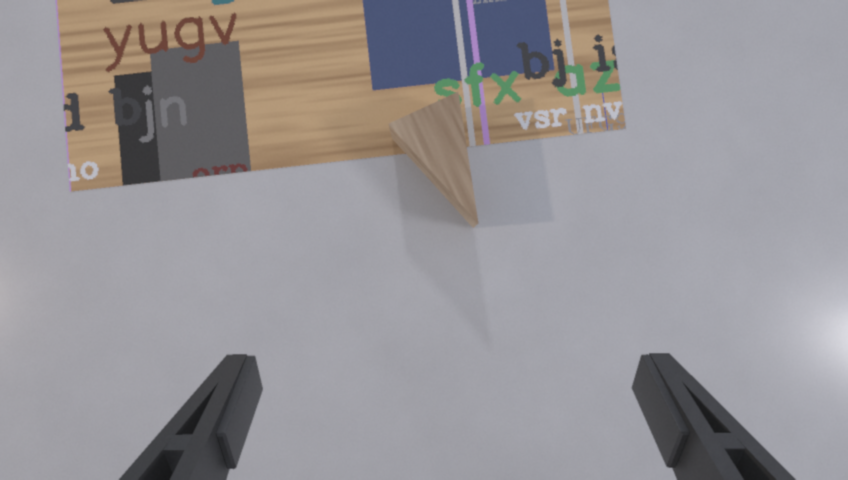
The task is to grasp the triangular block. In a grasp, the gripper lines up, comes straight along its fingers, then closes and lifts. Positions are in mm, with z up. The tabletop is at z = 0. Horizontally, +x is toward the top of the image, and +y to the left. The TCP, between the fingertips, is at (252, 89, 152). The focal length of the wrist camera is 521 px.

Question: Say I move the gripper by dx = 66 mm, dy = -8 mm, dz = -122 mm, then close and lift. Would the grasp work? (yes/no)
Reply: no

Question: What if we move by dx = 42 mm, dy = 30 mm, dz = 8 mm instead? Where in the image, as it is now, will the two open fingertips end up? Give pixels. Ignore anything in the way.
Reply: (120, 192) and (512, 190)

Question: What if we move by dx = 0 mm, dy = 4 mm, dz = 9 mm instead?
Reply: (230, 379) and (635, 378)

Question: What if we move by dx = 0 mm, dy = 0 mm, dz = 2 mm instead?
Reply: (256, 373) and (639, 372)

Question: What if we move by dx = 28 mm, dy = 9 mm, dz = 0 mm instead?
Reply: (226, 256) and (596, 255)

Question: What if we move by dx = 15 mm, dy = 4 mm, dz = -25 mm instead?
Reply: (272, 303) and (583, 302)

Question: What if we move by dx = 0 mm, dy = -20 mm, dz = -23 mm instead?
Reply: (357, 355) and (674, 354)

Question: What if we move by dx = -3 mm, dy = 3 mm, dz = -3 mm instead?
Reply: (251, 382) and (617, 381)
